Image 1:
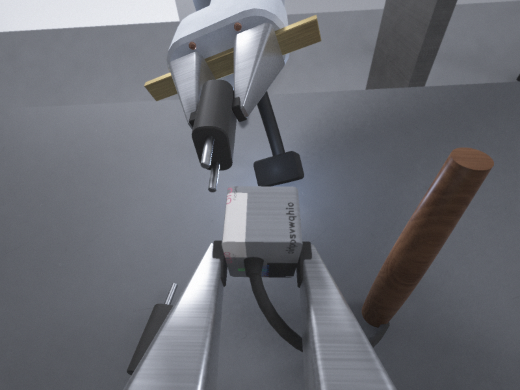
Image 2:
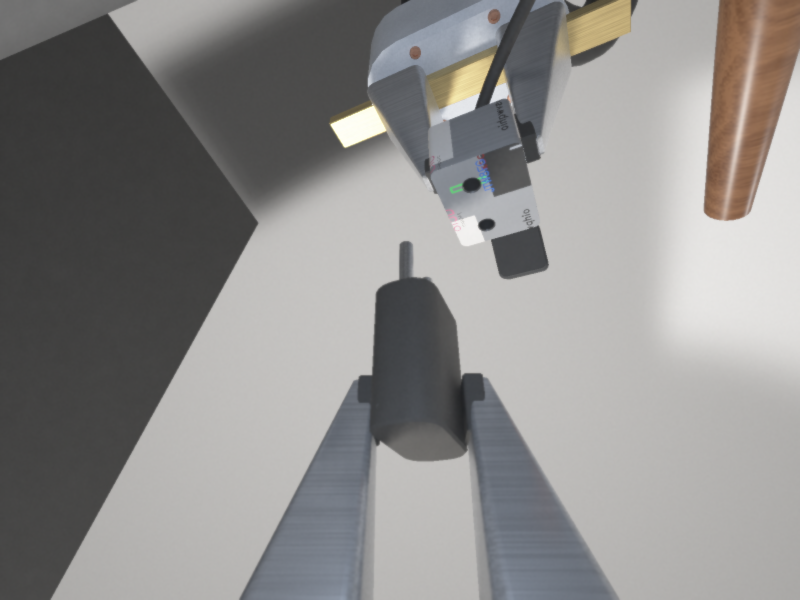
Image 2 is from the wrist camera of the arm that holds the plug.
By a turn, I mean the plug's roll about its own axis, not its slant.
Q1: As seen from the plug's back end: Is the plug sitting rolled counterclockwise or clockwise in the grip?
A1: counterclockwise

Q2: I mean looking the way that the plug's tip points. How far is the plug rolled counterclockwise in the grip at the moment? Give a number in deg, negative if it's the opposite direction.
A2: 19

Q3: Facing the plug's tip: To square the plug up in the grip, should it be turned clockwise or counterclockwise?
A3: counterclockwise

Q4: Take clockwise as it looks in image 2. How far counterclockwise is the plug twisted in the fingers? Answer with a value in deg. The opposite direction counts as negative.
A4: 19
